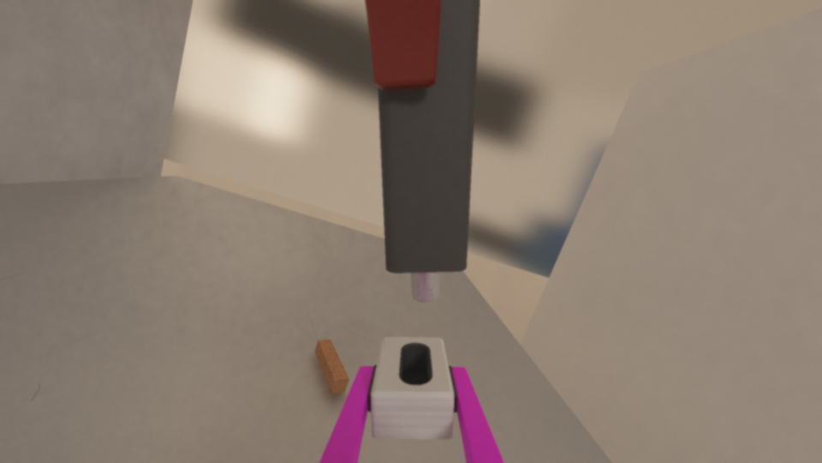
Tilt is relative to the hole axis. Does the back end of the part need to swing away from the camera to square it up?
Yes
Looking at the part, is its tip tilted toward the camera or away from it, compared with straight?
away
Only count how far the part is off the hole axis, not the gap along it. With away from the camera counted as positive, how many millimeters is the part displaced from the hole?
3.0 mm
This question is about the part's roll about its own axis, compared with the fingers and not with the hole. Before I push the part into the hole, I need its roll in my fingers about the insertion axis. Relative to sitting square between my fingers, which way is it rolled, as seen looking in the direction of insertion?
Counterclockwise
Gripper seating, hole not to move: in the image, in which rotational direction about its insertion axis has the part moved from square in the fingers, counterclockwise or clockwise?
Counterclockwise
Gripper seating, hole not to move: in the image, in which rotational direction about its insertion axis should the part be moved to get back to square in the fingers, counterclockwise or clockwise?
Clockwise
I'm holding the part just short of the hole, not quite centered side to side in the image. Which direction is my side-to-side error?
Rightward.
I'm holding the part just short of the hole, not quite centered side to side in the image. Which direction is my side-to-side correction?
Leftward.
